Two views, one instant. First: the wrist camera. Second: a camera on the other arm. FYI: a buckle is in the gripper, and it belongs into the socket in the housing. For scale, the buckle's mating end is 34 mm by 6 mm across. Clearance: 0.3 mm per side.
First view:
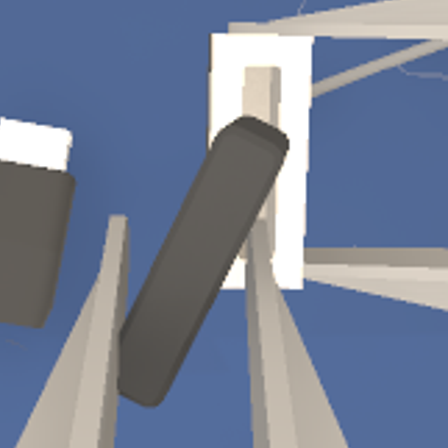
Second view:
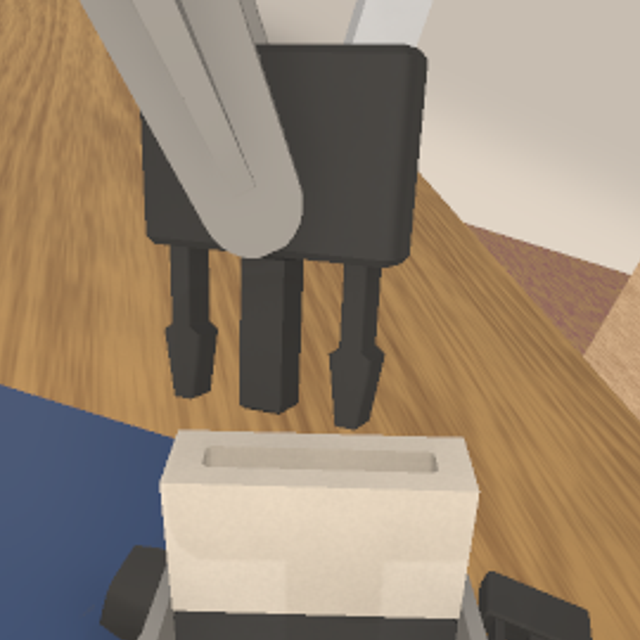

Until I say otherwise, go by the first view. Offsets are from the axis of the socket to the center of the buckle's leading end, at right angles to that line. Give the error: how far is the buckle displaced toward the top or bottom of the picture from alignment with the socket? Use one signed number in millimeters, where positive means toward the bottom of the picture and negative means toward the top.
+7.7 mm
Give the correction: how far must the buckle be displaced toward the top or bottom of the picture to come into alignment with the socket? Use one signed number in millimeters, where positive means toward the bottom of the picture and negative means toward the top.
-7.7 mm
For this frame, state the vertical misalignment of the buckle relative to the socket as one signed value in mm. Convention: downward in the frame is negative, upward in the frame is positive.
-7.7 mm
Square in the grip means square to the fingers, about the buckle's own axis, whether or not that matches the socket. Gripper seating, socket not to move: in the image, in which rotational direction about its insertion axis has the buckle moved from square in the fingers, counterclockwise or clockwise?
Clockwise
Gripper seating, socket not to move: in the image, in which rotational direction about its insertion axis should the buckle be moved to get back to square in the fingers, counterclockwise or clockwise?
Counterclockwise
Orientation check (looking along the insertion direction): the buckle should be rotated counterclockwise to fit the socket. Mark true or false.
True
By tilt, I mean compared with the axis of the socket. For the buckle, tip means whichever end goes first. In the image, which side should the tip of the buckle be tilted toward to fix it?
Left
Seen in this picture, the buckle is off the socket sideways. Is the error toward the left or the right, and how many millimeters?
Toward the left, 6.1 mm
